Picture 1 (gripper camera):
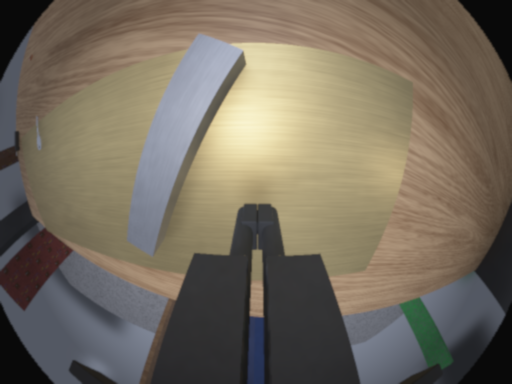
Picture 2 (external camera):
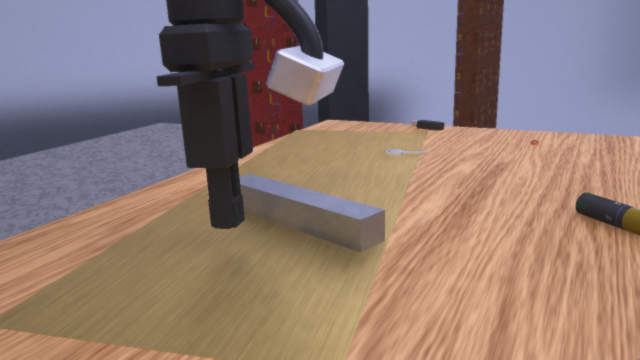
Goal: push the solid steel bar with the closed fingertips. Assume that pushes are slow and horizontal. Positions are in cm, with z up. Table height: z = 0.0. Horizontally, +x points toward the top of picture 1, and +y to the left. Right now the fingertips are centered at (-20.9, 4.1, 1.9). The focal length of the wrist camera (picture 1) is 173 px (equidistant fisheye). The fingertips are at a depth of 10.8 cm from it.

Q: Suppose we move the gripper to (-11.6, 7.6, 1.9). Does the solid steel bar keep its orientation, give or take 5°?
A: No

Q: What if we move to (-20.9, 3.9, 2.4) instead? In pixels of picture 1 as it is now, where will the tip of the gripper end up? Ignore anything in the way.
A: (261, 222)

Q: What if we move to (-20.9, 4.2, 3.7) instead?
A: (254, 235)
